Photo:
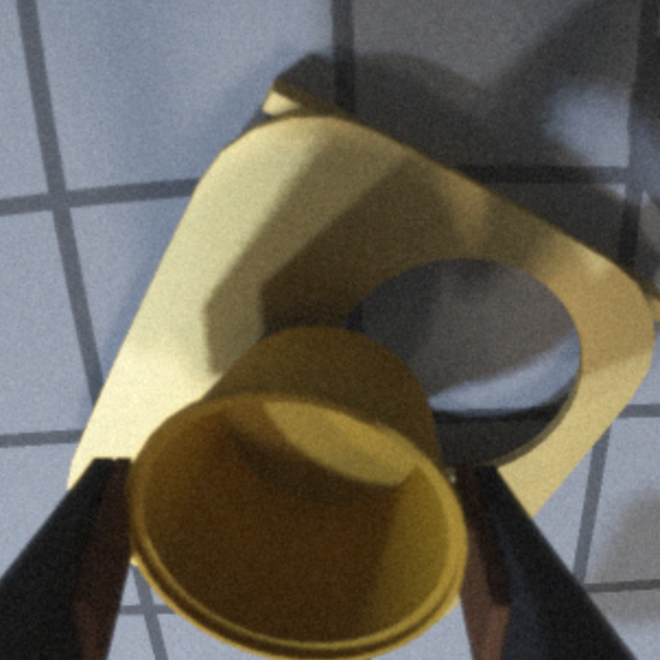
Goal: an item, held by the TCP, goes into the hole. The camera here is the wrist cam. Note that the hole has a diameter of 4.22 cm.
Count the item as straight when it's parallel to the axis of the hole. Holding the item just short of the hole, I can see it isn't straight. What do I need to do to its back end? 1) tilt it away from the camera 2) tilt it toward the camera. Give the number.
1
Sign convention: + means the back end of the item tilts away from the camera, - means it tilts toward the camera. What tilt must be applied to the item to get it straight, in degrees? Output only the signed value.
+3
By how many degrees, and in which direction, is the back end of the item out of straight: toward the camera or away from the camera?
3°, toward the camera
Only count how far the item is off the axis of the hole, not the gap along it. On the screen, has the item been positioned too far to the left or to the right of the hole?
It has been positioned too far to the left.
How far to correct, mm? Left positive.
-22 mm
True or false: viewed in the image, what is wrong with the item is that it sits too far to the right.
False
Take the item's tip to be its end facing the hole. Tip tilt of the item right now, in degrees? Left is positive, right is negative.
-9°
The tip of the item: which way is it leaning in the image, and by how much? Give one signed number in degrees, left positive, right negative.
-9°
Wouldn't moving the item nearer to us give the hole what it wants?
Yes
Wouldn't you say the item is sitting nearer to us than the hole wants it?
No
